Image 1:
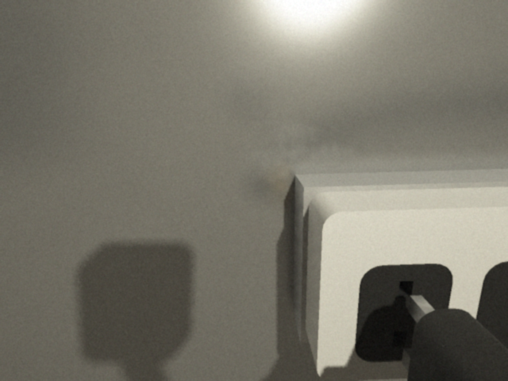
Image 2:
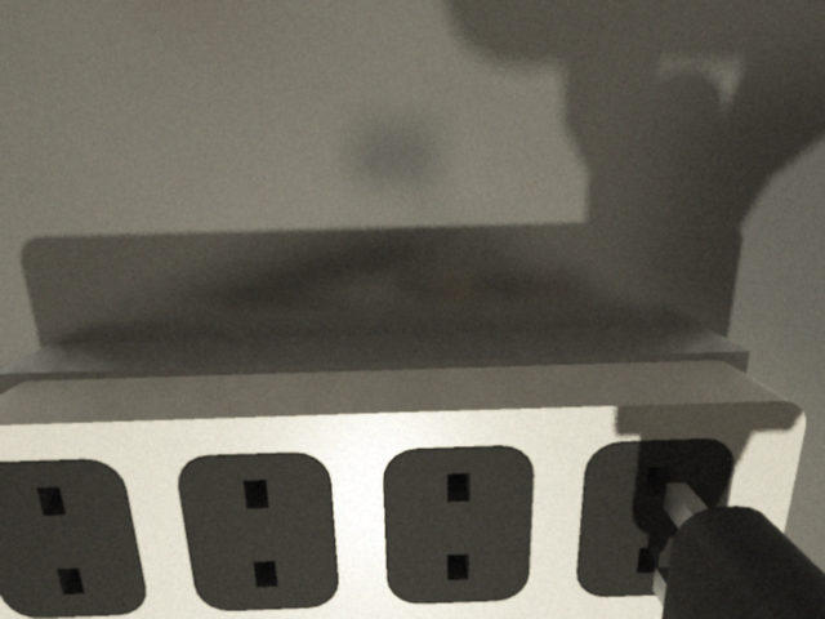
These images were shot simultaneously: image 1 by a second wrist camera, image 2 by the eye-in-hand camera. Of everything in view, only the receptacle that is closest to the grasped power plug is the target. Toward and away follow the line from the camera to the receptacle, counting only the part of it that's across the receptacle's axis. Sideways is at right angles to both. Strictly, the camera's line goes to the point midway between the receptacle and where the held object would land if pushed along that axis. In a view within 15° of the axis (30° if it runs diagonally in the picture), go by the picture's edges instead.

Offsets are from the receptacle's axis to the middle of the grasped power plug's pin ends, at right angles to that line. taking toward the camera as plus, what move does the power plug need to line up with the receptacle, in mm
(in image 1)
+0.8 mm
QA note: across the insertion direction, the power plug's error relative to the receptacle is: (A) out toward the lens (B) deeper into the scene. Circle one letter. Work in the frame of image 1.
B
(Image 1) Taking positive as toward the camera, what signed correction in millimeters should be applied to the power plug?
+0.8 mm
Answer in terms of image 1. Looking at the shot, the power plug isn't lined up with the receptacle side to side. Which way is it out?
Left
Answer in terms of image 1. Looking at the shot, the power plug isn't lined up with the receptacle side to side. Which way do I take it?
Right
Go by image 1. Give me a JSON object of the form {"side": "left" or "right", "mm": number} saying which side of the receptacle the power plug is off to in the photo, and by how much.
{"side": "left", "mm": 0.6}
